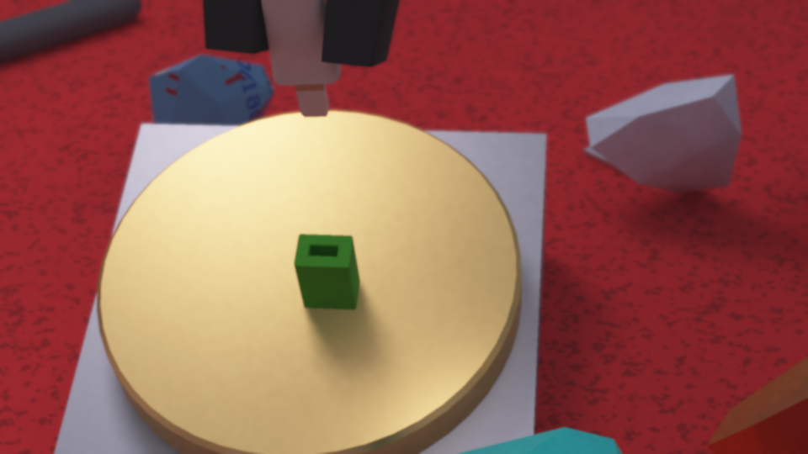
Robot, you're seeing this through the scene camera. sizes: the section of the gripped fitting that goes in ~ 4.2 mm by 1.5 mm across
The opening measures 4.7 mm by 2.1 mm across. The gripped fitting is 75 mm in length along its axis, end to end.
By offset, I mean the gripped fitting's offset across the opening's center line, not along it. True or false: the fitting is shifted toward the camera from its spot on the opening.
False

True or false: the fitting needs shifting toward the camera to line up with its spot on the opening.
True

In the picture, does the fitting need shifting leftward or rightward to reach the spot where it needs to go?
It needs shifting leftward.

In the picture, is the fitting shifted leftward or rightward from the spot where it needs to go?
It's shifted rightward.

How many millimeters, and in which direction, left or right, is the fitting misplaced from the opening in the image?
3 mm, right

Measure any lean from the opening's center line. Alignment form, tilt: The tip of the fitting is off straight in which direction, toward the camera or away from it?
The tip is off straight by 4° toward the camera.

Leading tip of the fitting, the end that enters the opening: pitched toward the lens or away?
Toward the lens
